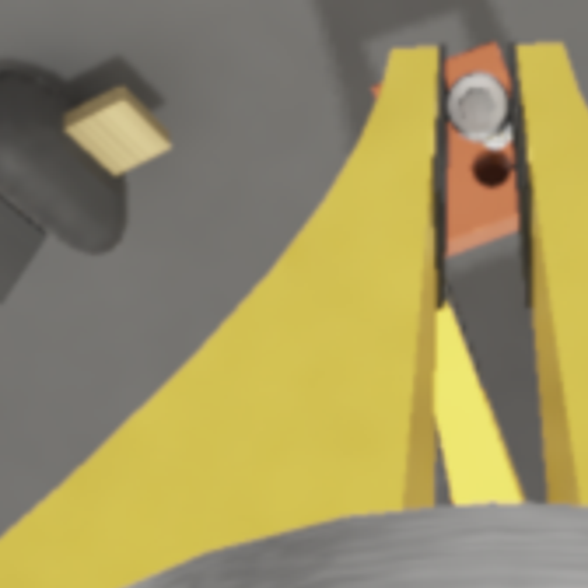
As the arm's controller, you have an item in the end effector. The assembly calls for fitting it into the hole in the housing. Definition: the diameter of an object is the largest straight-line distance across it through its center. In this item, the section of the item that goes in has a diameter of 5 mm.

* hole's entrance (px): [491, 167]
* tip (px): [495, 130]
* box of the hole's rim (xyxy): [471, 147, 512, 188]
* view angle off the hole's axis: 8°
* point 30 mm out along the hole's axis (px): [486, 139]
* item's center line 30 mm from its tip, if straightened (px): [489, 91]
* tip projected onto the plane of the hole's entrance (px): [499, 159]
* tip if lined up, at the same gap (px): [486, 140]
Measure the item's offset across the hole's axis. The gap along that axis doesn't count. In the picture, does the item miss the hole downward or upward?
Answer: It misses upward in the picture.
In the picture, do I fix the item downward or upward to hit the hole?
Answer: Fix it downward in the picture.
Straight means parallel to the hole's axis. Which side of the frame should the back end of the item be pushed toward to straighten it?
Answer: Right
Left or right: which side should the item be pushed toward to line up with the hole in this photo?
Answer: left
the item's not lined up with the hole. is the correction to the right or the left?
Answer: to the left
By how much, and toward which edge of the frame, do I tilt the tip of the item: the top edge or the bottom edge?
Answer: 4° toward the bottom edge
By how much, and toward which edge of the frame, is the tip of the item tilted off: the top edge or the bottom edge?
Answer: 4° toward the top edge
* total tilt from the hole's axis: 4°
